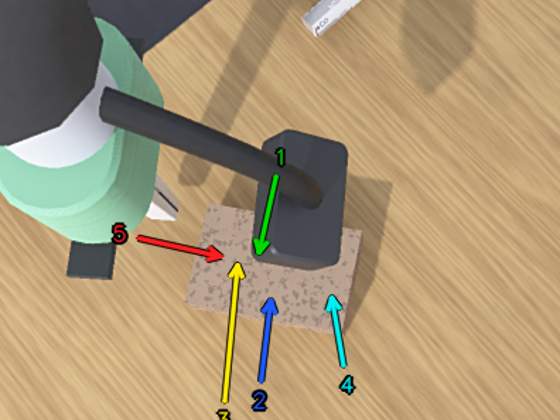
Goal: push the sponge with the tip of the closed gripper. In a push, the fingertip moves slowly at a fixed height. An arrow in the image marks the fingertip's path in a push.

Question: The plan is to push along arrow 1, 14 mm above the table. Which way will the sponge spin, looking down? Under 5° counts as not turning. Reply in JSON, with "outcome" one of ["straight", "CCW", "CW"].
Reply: {"outcome": "CCW"}

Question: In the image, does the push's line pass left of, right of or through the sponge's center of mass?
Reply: Left of it

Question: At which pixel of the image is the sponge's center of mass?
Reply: (276, 270)

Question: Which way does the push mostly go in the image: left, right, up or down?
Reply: down

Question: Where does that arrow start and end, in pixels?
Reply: From (276, 176) to (259, 252)
